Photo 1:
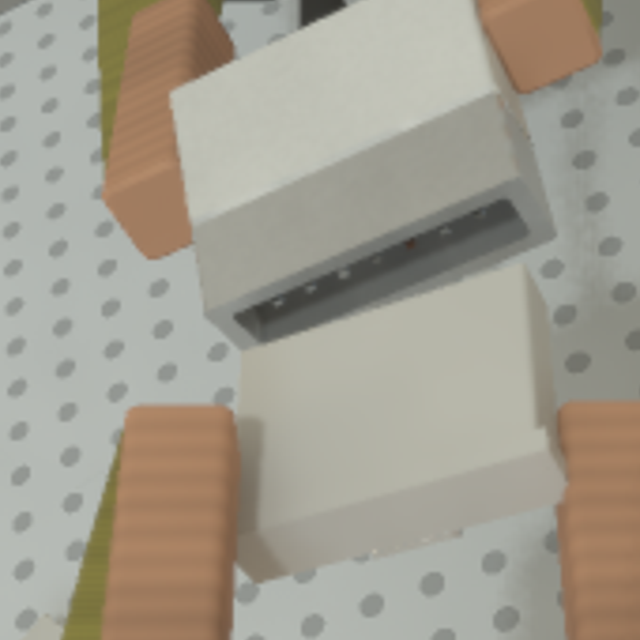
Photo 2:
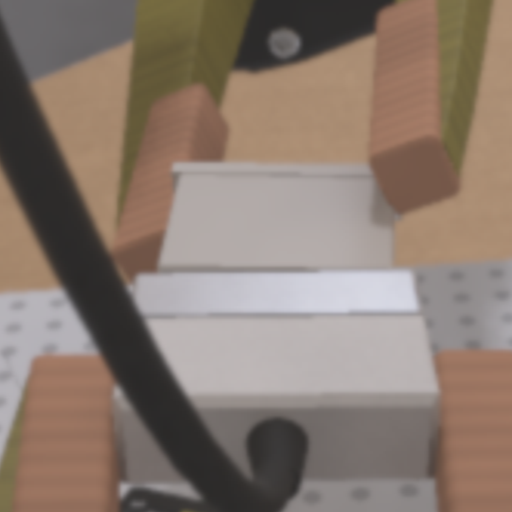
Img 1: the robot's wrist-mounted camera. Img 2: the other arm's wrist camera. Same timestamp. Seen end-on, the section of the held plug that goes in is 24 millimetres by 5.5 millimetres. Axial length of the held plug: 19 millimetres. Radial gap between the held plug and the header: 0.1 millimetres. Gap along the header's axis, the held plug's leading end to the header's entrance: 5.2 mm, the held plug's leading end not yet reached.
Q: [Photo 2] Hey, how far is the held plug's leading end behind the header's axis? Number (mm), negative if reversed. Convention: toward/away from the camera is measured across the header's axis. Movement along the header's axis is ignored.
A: 0
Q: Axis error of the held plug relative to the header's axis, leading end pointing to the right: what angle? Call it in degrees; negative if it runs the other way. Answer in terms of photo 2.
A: -5
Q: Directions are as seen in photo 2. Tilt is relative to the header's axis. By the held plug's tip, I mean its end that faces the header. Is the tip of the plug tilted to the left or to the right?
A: The tip is tilted to the left.
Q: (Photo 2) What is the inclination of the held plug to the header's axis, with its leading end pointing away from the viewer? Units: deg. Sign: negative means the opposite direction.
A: 12
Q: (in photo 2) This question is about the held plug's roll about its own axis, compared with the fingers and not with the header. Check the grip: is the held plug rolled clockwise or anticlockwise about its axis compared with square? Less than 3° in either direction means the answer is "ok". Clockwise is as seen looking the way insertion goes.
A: anticlockwise
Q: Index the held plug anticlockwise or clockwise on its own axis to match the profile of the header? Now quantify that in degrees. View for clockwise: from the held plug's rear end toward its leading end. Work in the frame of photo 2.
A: anticlockwise, 1°
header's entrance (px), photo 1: (380, 275)
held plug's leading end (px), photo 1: (392, 328)
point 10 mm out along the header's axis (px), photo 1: (403, 379)
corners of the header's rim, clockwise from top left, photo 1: (230, 315), (507, 196), (533, 234), (264, 348)
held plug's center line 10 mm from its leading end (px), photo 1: (393, 426)
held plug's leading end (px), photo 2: (275, 290)
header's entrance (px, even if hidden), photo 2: (275, 313)
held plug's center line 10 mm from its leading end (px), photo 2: (282, 232)
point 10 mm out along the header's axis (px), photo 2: (274, 269)
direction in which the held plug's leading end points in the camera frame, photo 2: [-0.07, 0.71, -0.70]
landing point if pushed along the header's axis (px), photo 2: (275, 313)
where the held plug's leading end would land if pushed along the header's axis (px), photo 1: (380, 275)
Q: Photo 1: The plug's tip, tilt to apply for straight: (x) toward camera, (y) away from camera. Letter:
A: x
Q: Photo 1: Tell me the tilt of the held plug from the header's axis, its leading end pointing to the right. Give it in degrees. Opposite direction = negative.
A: 9
